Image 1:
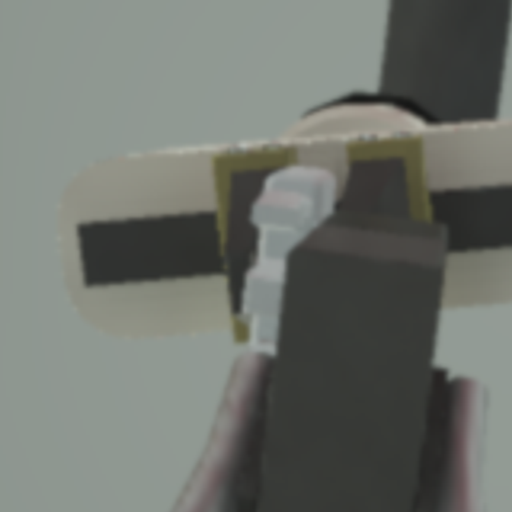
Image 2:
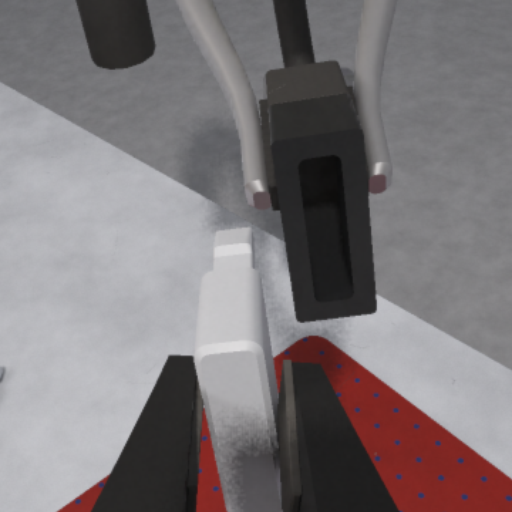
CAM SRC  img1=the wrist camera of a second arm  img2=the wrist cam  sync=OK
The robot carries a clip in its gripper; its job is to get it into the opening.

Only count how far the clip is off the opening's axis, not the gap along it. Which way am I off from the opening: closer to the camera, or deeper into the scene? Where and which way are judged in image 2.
Deeper into the scene.
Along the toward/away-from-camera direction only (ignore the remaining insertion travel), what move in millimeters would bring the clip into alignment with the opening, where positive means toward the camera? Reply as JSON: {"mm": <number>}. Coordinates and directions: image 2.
{"mm": 6}
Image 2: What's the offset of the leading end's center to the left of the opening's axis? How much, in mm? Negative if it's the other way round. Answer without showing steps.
17
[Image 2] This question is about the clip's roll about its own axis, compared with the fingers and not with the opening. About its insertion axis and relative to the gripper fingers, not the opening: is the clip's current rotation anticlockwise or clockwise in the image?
anticlockwise
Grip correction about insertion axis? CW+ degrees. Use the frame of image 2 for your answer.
+12°
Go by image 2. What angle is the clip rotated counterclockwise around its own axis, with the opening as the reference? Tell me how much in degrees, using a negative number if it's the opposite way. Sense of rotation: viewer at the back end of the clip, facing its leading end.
-1
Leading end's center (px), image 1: (267, 296)
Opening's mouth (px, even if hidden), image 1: (372, 356)
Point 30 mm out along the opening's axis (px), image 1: (384, 319)
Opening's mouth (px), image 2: (327, 232)
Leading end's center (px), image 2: (243, 292)
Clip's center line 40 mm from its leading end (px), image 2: (243, 435)
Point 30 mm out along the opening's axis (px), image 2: (343, 317)
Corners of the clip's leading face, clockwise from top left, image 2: (214, 231), (251, 226), (270, 349), (236, 352)
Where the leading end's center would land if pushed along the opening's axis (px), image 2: (244, 266)
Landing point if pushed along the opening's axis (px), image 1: (256, 308)
